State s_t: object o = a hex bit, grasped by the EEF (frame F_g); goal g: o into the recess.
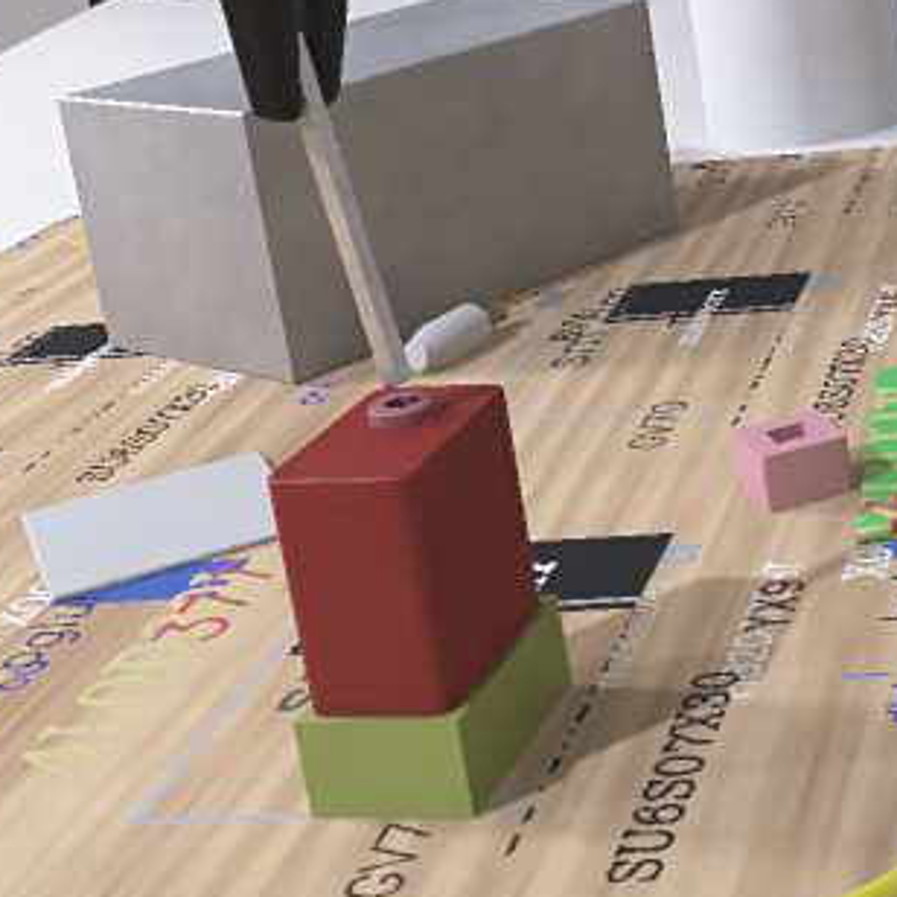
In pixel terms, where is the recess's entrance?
(402, 401)
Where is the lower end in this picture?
(398, 381)
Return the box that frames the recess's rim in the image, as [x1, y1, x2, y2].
[384, 395, 419, 407]
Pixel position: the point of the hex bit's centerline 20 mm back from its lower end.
(355, 250)
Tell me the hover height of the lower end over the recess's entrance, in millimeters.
3.2 mm
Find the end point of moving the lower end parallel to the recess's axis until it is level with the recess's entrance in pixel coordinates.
(401, 403)
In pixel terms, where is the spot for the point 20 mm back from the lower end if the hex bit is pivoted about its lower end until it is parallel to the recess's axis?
(373, 247)
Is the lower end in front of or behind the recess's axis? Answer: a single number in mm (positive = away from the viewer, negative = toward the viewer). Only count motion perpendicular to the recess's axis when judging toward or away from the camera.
-0.6
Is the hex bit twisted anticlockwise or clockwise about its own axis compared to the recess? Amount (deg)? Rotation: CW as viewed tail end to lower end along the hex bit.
Hard to tell from this view: probably between 32° clockwise and 8° anticlockwise. I'd look again from closer, or from another side.
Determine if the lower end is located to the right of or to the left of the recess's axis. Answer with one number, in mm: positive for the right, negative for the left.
0.0
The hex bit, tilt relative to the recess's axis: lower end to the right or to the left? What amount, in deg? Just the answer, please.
right, 7°
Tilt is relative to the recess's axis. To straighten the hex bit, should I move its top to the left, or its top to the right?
Top to the right
